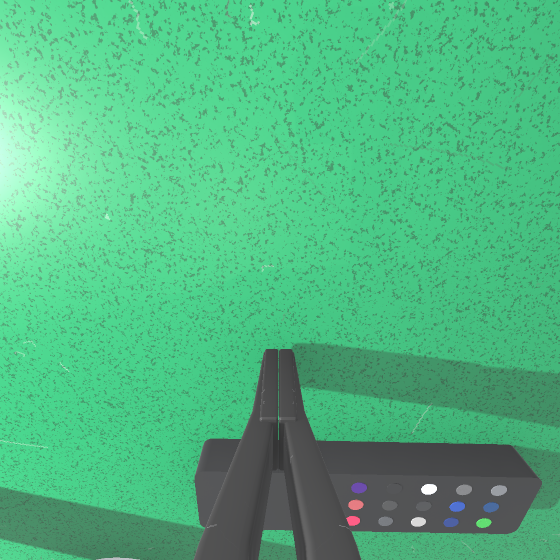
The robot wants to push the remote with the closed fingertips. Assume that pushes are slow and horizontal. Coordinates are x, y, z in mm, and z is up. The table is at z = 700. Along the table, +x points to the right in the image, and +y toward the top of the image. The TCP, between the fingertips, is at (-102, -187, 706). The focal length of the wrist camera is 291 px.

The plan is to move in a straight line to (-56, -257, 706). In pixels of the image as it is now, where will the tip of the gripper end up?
(370, 484)

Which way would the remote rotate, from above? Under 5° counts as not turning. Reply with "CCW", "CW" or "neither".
neither

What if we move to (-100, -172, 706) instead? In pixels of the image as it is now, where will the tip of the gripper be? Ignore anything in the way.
(282, 340)
